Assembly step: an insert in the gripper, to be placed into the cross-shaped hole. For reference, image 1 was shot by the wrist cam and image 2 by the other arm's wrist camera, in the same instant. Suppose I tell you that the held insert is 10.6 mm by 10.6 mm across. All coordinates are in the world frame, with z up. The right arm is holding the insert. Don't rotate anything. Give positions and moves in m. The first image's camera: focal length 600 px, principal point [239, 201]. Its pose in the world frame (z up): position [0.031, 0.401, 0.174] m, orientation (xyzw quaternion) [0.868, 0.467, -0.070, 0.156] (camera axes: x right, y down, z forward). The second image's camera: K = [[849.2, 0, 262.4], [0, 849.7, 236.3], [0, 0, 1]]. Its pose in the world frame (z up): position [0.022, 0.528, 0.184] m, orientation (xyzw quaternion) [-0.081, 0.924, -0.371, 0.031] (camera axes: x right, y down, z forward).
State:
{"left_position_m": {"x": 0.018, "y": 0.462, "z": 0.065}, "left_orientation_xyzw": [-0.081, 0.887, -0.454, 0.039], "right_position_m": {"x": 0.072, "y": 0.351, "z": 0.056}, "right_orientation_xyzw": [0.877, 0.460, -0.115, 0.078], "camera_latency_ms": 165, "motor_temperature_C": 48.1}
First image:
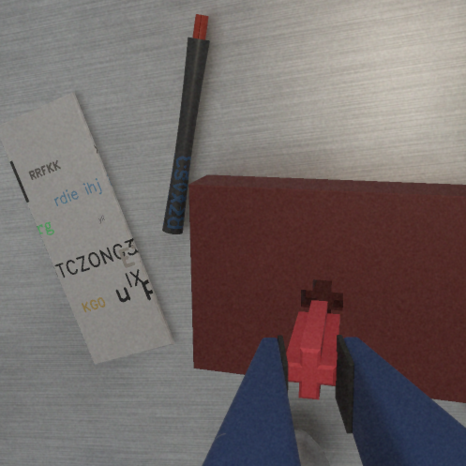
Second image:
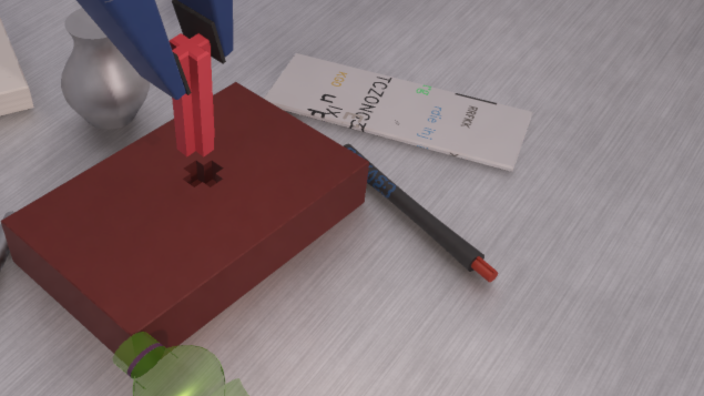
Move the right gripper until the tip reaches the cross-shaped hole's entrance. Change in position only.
{"x": -0.002, "y": 0.000, "z": -0.011}
